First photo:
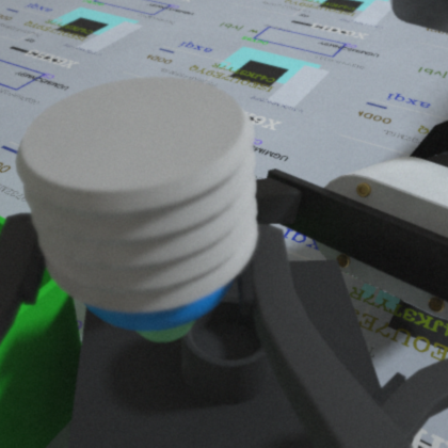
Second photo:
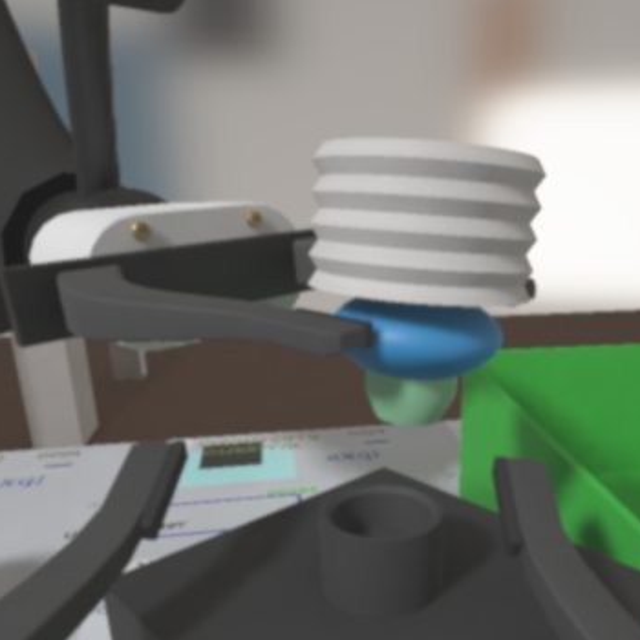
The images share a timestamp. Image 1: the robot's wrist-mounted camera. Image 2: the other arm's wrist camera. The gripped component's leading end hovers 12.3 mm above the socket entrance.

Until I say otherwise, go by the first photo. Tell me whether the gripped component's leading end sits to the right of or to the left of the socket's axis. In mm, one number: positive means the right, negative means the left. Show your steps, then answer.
Leading end at (164, 319), socket at (228, 326)
Gap along the axis ≈ 12.3 mm
Pushed straight in, it lands at (166, 355)
Its miss has a component of 61.6 px to the left
Scale that way ≈ 4.25 px/mm
Offset = 61.6 / 4.25 = 14.5 mm
Answer: -14.5
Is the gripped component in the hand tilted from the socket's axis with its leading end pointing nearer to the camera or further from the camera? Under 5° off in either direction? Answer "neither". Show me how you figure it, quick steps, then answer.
If it were straight, the gripped component would be seen about 41° from end-on
It's seen about 43° from end-on
Its back end leans 43 - 41 = 2° further from the camera, so its leading end points nearer to the camera
Answer: neither
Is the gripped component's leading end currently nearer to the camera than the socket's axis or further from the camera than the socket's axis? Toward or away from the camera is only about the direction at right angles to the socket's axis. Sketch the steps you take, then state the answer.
The first photo: leading end at (164, 319), socket at (228, 326)
The second photo: leading end at (407, 415), socket at (381, 509)
Let g be the gap along the axis, d the offset away from the first photo's camera, and s the offset to the right in the first photo
s ≈ -14.5 mm
In the first photo it looks 0.6 mm out along the axis: 0.65 g + 0.76 d + 0.06 s = 0.6
In the second photo it looks 18.3 mm out along the axis: 0.89 g - 0.35 d - 0.3 s = 18.3
Solving: g = 12.3 mm, d = -8.6 mm
Answer: Nearer
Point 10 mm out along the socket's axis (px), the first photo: (230, 298)
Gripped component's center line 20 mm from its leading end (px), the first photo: (153, 250)
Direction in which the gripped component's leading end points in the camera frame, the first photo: [0.09, 0.81, 0.58]
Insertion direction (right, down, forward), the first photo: [0.00, 0.80, 0.60]
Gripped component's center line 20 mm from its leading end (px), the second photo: (416, 314)
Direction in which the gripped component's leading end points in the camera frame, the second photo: [-0.07, 0.95, 0.29]
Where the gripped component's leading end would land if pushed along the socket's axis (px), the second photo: (407, 472)
